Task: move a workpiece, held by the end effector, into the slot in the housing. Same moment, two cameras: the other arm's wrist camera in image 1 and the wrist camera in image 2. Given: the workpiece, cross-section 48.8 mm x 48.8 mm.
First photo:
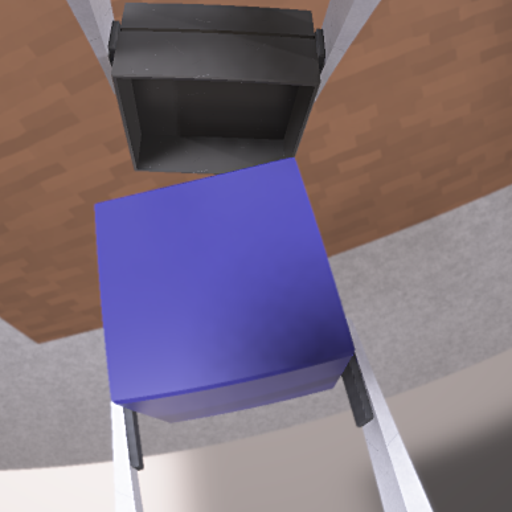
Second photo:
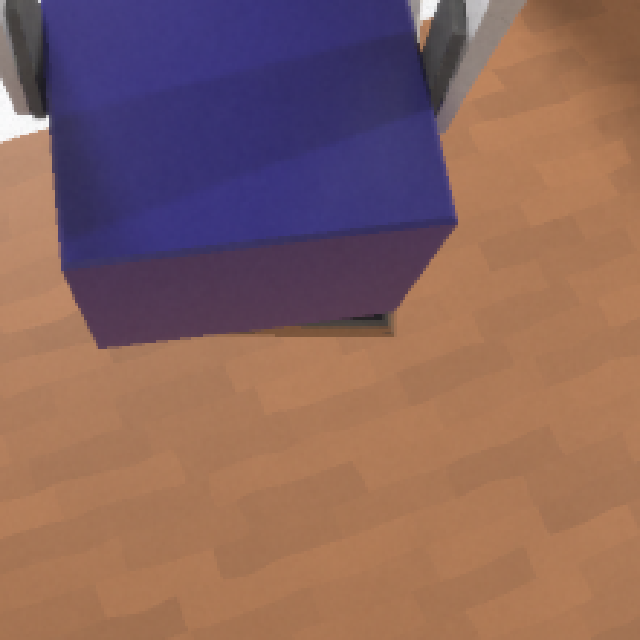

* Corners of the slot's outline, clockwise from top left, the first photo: (116, 78), (315, 86), (285, 175), (137, 170)
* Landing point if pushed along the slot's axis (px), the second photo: (253, 220)

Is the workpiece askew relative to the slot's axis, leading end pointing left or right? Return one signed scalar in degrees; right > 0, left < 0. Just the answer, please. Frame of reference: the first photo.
-11.8

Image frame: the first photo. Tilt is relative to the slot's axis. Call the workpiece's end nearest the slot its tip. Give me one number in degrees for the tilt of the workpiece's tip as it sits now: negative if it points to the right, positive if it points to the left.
+11.8°

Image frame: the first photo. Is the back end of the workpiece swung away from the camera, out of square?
No

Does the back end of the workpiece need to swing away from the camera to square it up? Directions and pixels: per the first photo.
Yes
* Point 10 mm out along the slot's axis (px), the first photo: (212, 164)
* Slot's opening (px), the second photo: (255, 191)

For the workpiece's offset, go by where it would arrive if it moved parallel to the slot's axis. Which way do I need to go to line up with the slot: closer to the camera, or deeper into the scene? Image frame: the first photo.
Closer to the camera.

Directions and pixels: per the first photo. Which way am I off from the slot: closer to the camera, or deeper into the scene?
Deeper into the scene.
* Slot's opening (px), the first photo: (213, 134)
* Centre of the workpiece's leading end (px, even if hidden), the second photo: (227, 192)
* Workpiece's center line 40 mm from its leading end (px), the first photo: (237, 366)
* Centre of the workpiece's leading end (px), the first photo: (209, 225)

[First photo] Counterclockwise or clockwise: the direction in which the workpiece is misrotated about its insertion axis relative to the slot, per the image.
counterclockwise

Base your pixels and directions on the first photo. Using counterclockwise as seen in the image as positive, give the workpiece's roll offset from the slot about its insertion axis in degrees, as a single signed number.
9.7
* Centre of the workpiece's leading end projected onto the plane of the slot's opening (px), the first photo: (212, 144)

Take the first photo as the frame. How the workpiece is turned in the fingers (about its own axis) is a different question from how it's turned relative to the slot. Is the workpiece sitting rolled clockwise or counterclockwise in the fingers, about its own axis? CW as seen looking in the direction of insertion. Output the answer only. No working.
Counterclockwise

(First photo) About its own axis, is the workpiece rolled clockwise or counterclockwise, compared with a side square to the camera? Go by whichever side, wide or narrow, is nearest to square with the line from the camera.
Counterclockwise
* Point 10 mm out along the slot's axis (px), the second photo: (246, 180)
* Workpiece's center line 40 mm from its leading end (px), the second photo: (234, 91)

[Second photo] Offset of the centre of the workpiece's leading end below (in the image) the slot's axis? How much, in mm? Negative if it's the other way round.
+6

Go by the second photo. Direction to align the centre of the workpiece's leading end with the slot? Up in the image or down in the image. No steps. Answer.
Up
